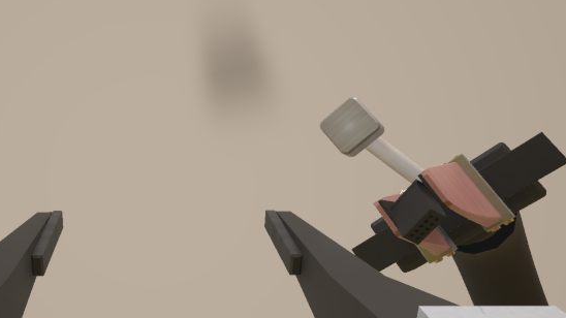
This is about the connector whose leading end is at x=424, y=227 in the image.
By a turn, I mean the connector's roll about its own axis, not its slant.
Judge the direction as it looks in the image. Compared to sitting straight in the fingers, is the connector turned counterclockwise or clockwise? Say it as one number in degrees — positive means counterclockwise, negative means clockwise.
18

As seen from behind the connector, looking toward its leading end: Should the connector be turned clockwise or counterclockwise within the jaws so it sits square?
counterclockwise
